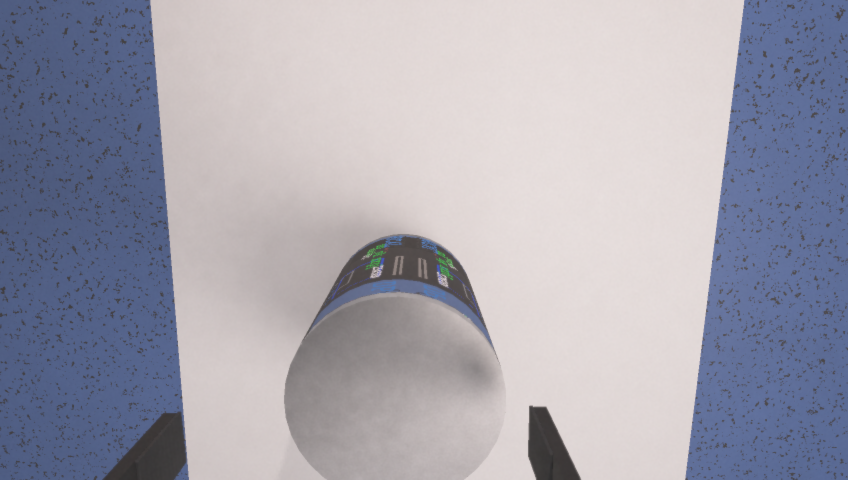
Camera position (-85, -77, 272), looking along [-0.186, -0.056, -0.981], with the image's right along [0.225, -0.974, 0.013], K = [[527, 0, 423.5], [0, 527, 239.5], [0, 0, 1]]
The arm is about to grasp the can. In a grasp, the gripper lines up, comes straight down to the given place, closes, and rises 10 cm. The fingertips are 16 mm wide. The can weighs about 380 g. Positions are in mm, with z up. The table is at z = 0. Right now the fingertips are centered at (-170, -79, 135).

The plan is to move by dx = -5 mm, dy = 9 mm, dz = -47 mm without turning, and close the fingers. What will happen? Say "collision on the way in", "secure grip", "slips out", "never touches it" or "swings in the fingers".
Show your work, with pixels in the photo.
Open fingertips: (212, 373) and (474, 369)
Their height above the table: 87 mm
Way in: a finger hits the can at (482, 376).
Answer: collision on the way in
